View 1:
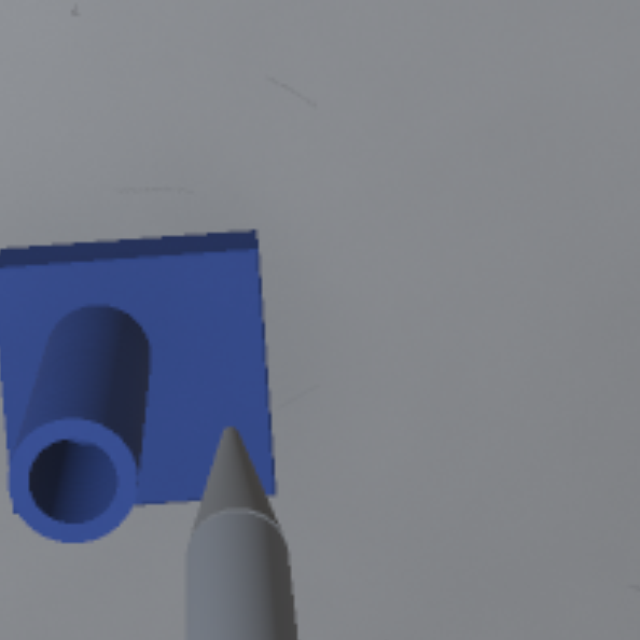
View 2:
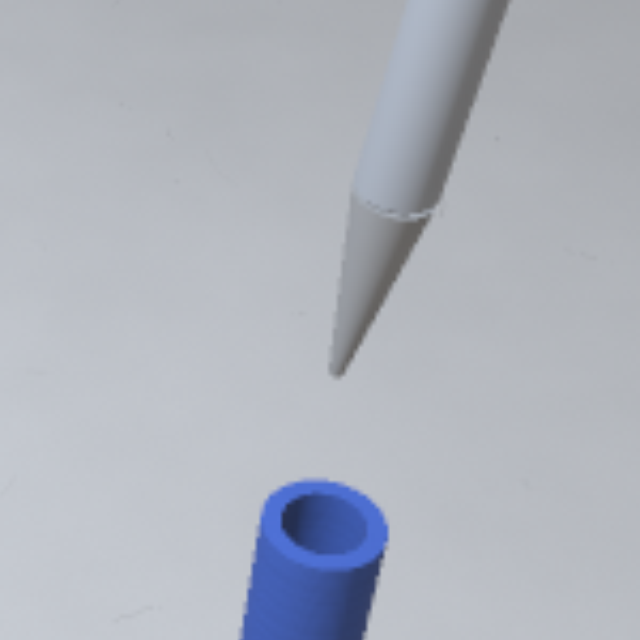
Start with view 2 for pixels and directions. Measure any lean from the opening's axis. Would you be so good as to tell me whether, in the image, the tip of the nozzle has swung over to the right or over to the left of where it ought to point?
It has swung 5° over to the left.
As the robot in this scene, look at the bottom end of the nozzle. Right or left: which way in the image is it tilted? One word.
left
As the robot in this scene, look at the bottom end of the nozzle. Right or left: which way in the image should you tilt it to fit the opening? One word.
right
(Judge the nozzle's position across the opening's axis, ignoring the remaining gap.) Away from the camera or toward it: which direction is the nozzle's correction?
Toward the camera.
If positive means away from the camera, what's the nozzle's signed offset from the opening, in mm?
+20.0 mm
